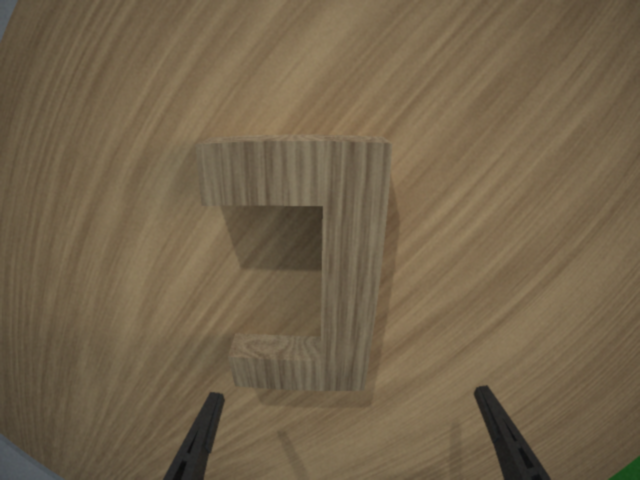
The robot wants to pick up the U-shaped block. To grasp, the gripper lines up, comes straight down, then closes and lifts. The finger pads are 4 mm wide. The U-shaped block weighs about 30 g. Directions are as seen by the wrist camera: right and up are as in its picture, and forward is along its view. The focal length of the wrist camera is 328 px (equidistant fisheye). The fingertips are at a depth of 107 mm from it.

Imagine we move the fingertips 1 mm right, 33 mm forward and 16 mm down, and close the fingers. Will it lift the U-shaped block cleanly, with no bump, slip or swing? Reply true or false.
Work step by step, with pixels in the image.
Open fingertips: (247, 396) and (444, 392)
Their height above the table: 11 mm
Way in: clear.
Between the pads: nothing. They close 9 mm to the side of it.
Answer: false

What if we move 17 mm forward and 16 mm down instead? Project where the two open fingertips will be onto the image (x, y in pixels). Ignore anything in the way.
(238, 410) and (453, 405)

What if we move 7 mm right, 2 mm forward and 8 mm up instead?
(242, 375) and (490, 366)

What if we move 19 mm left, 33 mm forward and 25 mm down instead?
(209, 407) and (402, 411)

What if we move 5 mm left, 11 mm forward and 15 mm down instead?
(223, 415) and (448, 412)

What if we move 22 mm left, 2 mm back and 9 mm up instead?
(164, 371) and (423, 378)

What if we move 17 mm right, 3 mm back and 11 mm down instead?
(269, 429) and (509, 411)
